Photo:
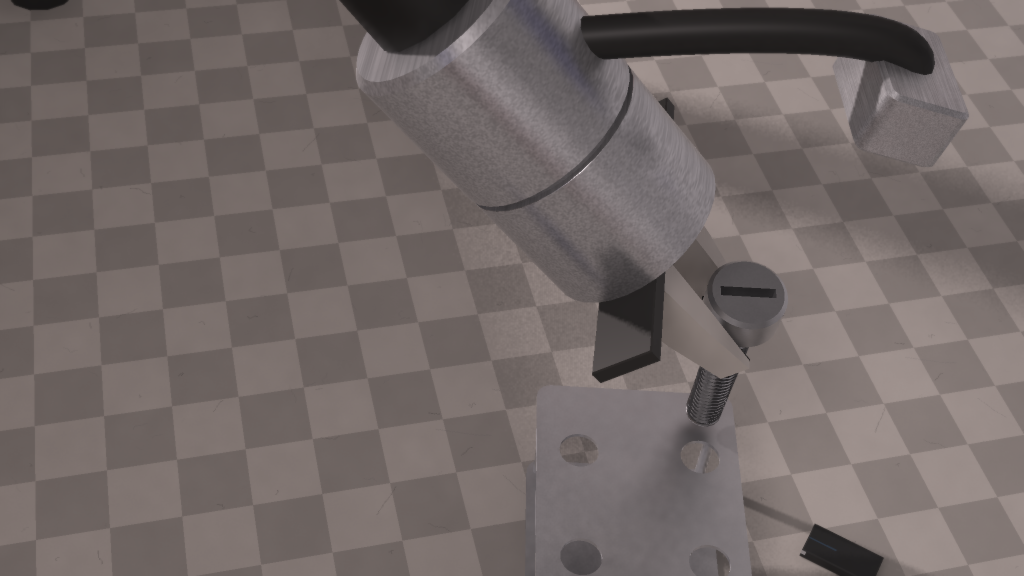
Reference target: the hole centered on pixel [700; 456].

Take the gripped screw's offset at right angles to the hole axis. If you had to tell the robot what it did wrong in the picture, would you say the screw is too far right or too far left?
I'd say it's too far left.
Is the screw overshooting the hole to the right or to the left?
left
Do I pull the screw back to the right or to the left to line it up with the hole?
right
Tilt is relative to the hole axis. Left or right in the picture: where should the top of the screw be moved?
Left
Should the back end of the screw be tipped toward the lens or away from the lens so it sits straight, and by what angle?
Away from the lens, 10°
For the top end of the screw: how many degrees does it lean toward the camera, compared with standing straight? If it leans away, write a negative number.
+10°
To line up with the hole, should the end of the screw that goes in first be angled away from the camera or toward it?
toward
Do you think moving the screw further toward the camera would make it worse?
No
